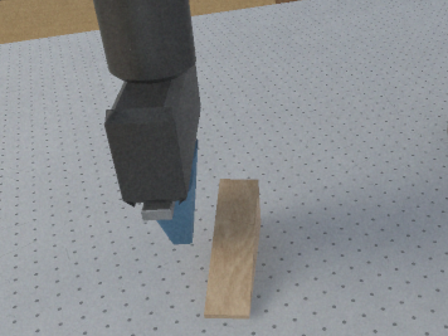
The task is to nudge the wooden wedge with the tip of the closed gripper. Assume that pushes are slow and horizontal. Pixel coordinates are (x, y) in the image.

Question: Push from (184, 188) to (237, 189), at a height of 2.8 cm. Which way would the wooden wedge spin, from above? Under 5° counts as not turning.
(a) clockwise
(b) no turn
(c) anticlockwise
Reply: a
